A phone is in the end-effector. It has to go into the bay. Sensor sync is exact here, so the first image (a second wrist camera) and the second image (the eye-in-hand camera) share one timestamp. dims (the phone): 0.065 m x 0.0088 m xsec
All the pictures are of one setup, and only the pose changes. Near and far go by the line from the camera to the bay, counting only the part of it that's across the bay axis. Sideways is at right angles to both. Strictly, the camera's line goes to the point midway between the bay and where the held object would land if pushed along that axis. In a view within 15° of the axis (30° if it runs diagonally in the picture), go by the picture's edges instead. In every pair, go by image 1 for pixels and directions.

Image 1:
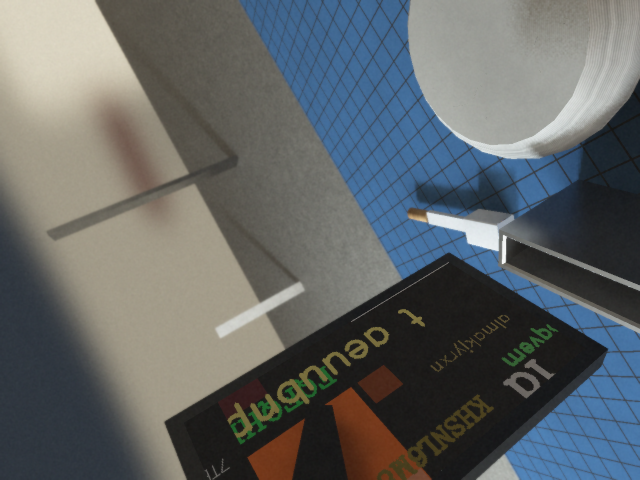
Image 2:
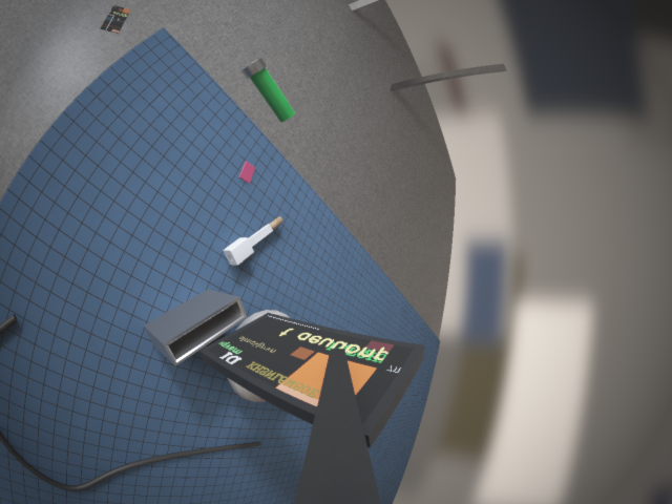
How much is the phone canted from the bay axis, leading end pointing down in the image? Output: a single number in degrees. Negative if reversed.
1
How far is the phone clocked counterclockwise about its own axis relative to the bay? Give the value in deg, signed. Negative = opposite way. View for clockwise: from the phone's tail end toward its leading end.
-6
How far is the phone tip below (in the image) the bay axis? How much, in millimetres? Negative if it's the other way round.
-9.8

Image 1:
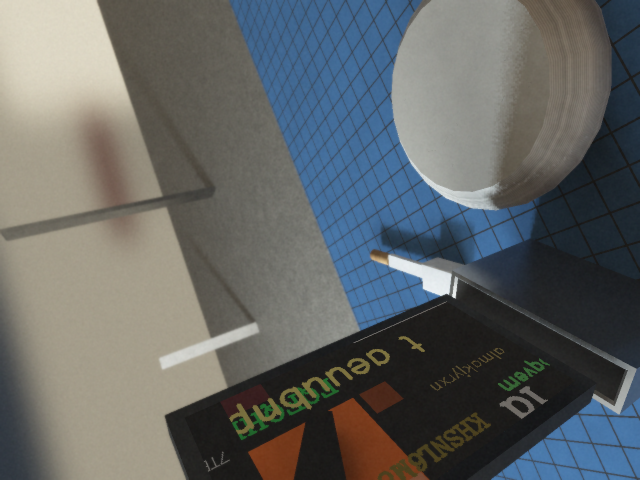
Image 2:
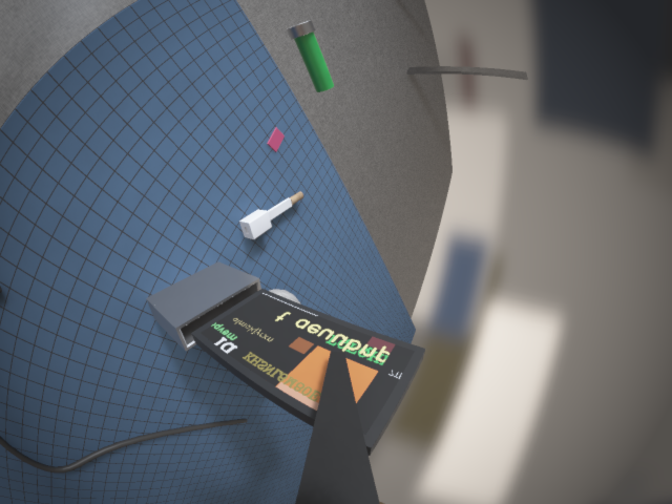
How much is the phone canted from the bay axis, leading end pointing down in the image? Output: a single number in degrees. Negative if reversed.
0
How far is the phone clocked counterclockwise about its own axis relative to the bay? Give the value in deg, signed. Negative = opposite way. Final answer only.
0
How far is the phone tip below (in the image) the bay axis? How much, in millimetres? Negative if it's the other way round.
0.1

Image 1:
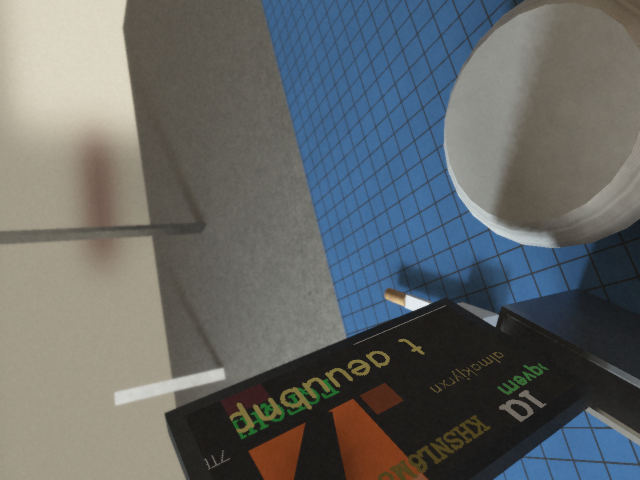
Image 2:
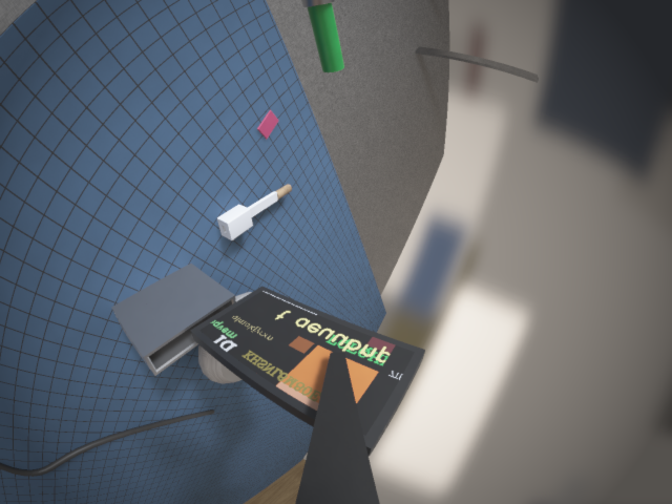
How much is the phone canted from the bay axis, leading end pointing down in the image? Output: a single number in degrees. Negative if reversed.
-7
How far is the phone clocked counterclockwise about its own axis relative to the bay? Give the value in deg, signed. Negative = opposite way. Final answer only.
-2
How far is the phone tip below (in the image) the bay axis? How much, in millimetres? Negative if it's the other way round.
-21.2
